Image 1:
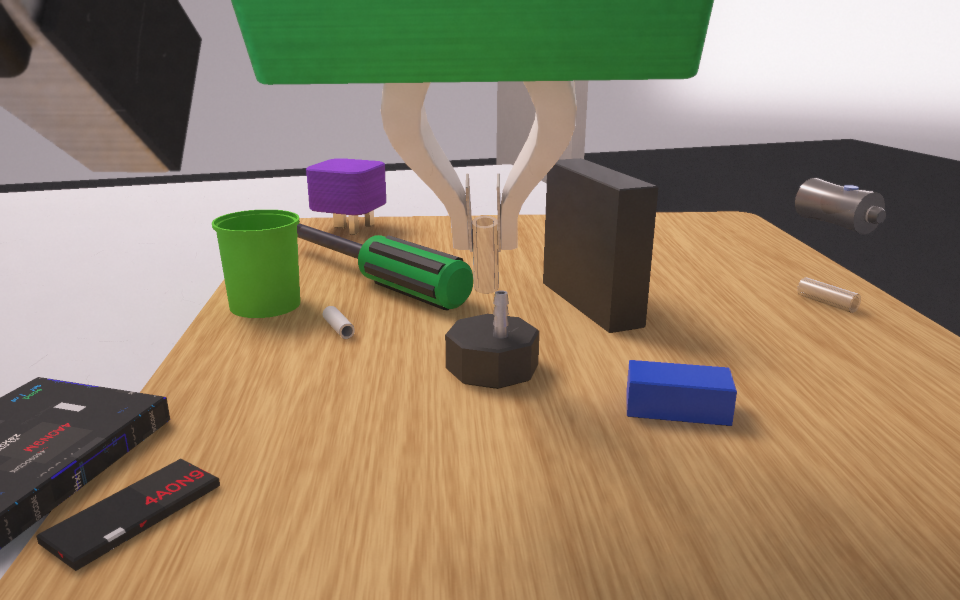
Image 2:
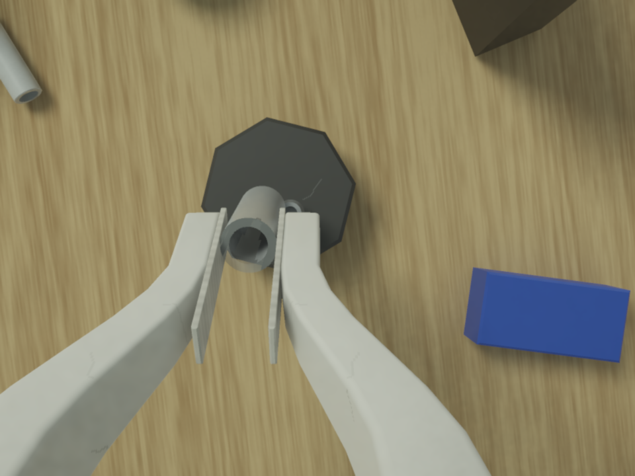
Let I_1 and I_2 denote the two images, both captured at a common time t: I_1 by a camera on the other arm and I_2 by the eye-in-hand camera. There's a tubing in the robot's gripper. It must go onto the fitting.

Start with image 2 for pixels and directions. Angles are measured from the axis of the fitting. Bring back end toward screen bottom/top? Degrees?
Toward screen top, 13°
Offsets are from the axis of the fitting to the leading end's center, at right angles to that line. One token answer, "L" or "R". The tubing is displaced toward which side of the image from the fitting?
L
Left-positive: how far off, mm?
5.9 mm
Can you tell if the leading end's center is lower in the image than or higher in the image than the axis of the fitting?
higher
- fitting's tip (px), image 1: (501, 292)
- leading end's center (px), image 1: (486, 287)
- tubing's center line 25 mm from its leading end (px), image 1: (485, 232)
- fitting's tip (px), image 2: (290, 213)
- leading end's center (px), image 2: (262, 208)
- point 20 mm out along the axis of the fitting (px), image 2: (287, 212)
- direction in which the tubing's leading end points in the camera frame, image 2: [0.00, -0.26, 0.96]
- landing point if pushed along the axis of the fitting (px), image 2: (263, 208)
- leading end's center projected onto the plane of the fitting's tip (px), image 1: (486, 291)
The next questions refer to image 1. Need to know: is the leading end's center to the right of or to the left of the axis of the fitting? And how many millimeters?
left, 5.9 mm
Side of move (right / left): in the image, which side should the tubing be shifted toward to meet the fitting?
Right
